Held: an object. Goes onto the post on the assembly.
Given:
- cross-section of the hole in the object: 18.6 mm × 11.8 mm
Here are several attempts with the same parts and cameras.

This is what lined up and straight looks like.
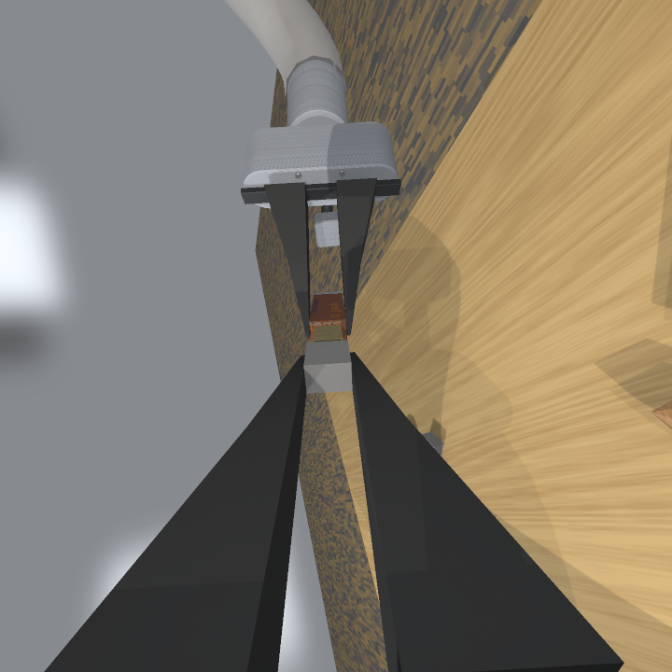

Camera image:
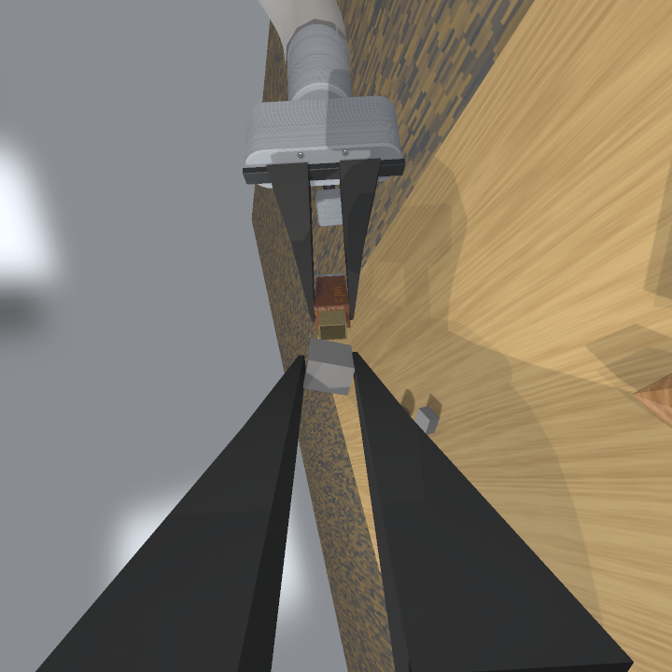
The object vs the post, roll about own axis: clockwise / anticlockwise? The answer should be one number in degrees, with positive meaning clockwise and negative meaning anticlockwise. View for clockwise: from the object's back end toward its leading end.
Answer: +15

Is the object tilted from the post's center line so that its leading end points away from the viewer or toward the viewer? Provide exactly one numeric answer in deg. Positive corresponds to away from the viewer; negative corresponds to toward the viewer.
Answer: +5

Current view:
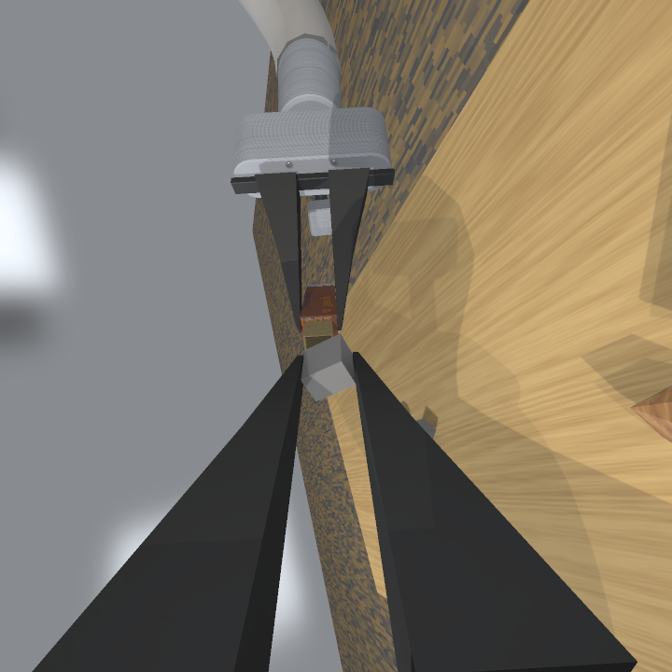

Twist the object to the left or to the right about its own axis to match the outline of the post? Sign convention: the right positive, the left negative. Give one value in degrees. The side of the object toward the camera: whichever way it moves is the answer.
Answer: +25

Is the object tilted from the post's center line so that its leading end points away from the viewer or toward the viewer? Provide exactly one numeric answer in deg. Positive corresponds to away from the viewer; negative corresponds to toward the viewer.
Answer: -3

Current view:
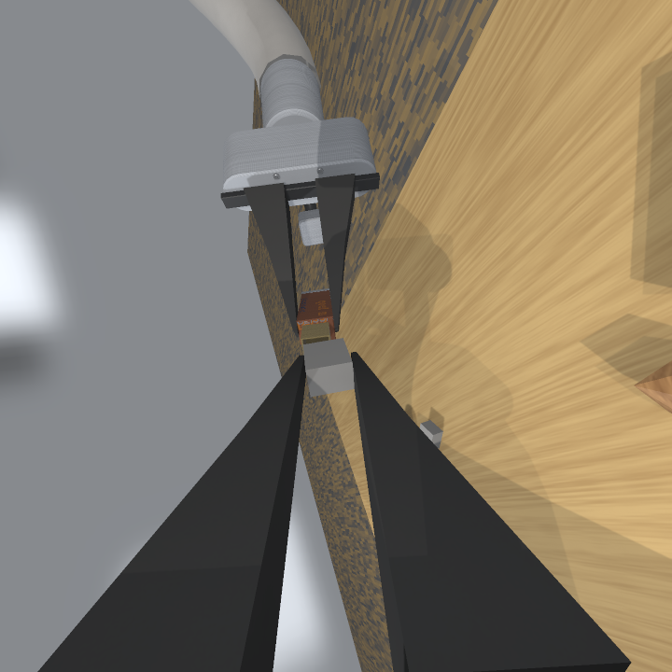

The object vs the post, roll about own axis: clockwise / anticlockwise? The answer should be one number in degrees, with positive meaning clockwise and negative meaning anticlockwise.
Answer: 0

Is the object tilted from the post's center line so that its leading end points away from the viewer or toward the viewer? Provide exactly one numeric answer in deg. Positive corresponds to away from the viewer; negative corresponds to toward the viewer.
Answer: -2

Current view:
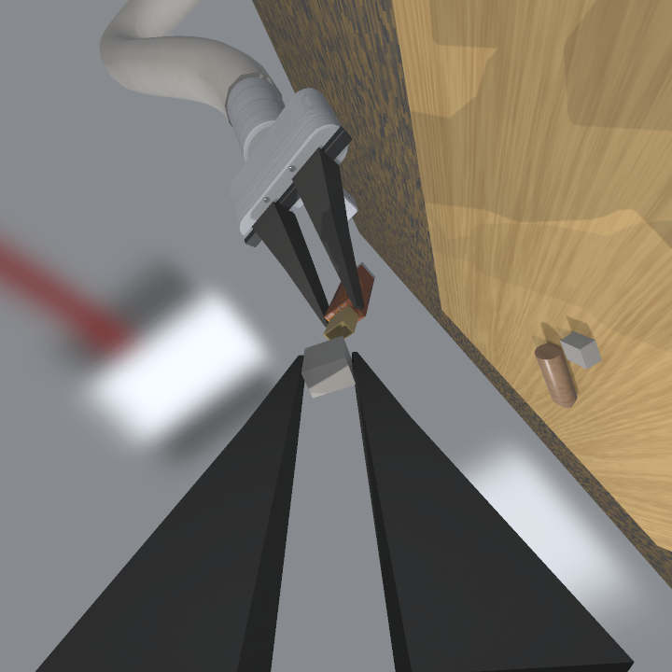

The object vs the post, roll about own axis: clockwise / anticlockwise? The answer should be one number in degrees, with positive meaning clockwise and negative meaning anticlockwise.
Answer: +23

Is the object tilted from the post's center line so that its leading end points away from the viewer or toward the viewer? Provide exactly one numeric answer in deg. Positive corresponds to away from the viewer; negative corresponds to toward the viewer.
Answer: +14

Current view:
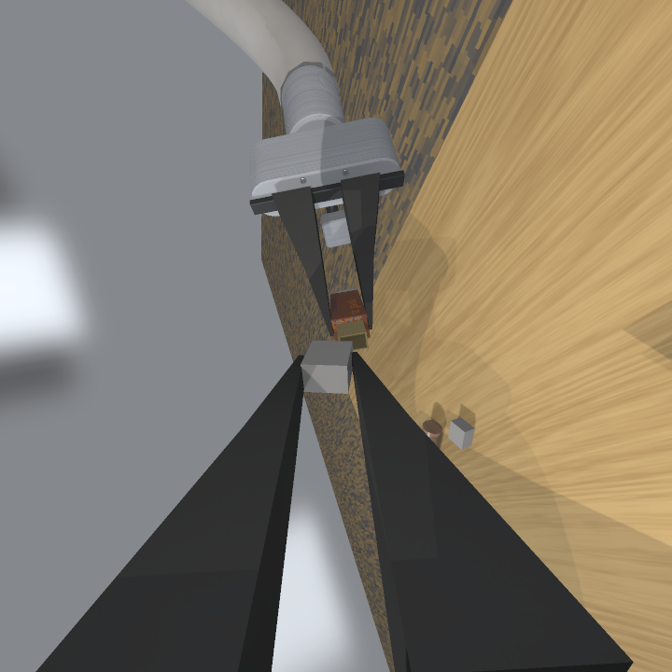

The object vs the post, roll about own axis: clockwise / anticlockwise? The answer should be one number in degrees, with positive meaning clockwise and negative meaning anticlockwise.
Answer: +7

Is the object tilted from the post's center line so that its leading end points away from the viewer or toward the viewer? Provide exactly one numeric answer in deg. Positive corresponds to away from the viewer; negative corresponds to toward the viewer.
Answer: -1

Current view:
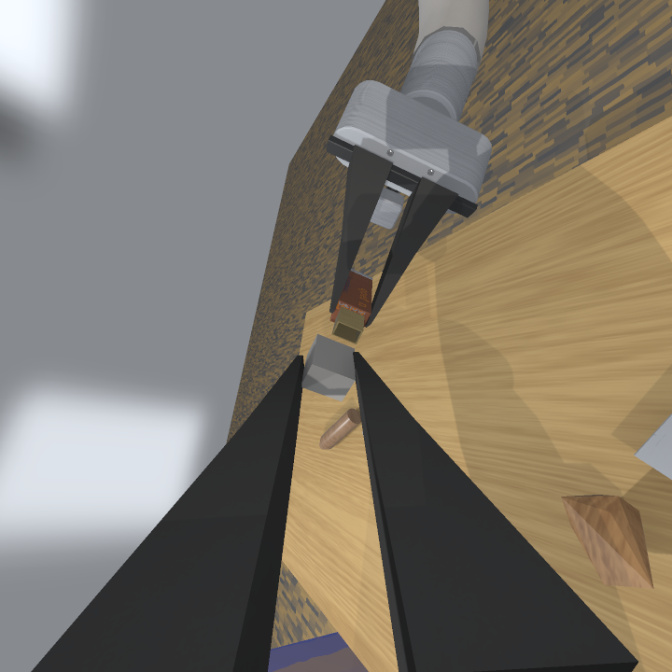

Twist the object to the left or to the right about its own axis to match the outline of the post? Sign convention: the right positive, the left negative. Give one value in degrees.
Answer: -2

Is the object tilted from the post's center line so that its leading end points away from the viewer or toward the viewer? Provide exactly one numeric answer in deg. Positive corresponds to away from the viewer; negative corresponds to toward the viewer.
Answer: -1

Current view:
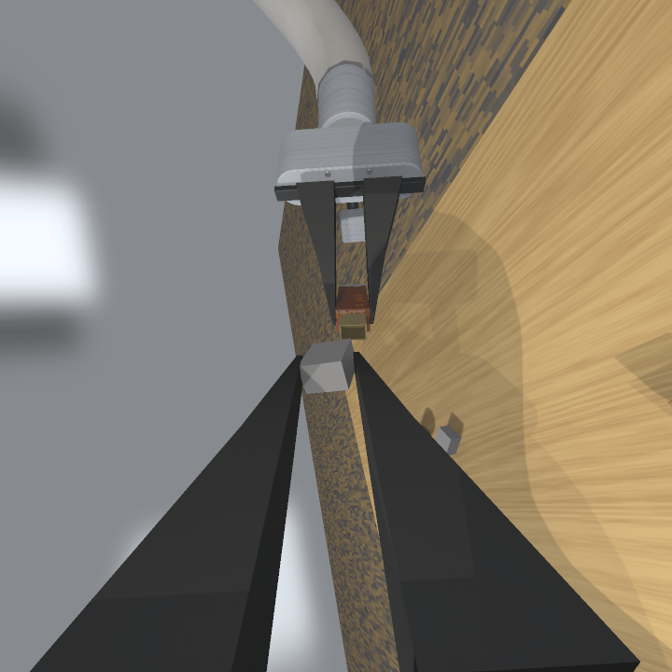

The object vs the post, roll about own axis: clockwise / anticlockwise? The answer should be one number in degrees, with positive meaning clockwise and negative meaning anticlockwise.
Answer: -11

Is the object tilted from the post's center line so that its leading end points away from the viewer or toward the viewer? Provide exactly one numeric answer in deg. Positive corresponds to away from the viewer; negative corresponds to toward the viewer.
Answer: -1
